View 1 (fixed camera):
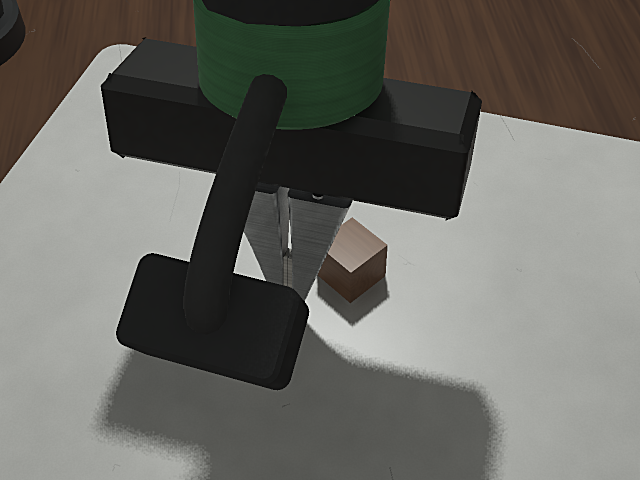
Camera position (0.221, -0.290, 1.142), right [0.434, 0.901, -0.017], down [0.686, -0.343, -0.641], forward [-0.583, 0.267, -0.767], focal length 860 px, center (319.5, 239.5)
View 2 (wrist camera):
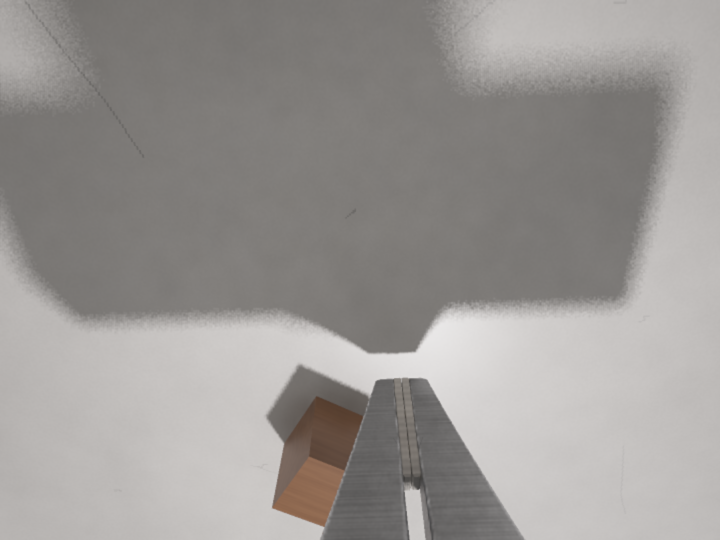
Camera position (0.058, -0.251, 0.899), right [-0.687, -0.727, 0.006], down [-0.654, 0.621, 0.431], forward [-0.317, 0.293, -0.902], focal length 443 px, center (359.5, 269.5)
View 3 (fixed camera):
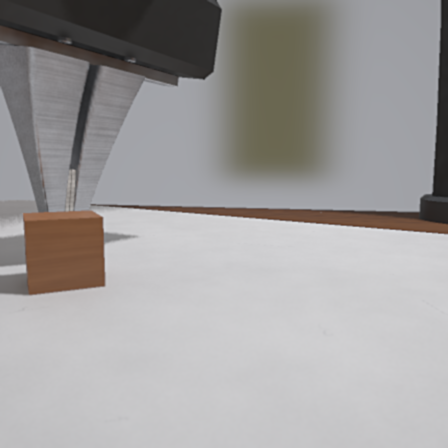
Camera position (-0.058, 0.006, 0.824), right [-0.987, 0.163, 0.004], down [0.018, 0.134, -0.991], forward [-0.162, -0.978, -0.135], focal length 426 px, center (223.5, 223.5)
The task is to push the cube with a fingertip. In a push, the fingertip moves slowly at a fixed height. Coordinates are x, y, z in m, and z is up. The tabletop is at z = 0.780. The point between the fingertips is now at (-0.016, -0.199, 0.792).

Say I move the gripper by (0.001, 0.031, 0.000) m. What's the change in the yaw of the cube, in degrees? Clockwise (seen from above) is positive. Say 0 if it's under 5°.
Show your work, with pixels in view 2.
The push goes from (400, 384) to (327, 434).
In view 2, it goes mostly left.
The center of mass is at (329, 463).
The push's line passes above the center of mass.
Pushing left, above the center of mass, turns it counterclockwise.
Answer: -32
